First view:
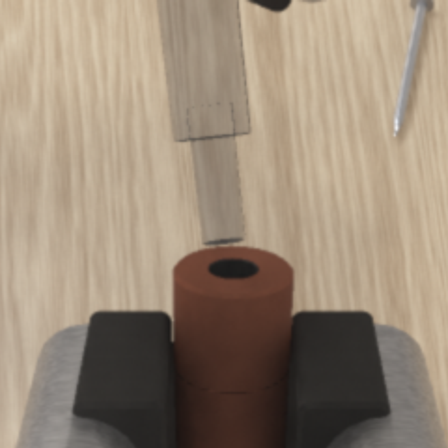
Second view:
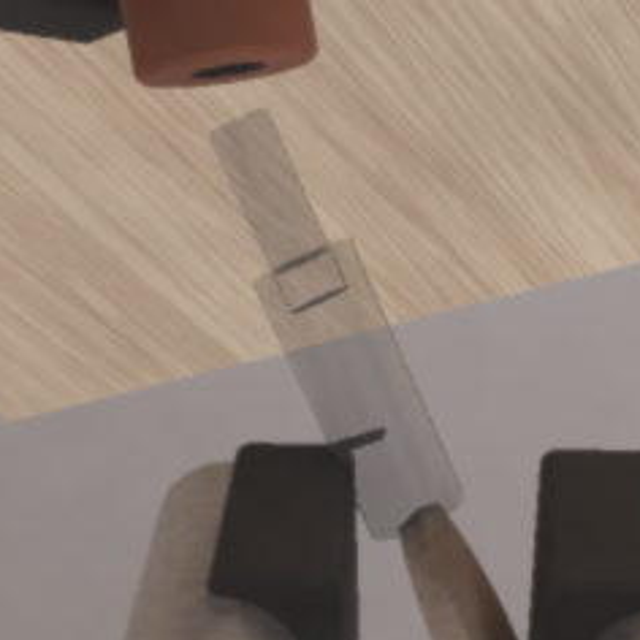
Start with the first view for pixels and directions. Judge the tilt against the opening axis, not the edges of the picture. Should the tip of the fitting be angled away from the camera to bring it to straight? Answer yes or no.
yes
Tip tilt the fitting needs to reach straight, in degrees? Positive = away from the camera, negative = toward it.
+15°
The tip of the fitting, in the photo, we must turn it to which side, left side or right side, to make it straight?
left
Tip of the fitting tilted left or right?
Right
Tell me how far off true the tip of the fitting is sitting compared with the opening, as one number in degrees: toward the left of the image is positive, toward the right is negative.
-7°
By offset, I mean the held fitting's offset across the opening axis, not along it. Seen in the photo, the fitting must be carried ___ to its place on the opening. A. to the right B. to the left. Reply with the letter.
A
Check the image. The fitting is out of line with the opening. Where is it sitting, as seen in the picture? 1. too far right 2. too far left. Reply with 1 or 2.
2
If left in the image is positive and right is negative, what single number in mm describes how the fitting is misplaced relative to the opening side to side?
+1.0 mm
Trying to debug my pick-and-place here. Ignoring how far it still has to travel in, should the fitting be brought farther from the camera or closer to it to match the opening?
Farther
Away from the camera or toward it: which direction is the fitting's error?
Toward the camera.
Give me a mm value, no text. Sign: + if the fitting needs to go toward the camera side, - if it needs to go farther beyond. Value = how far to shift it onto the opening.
-1.0
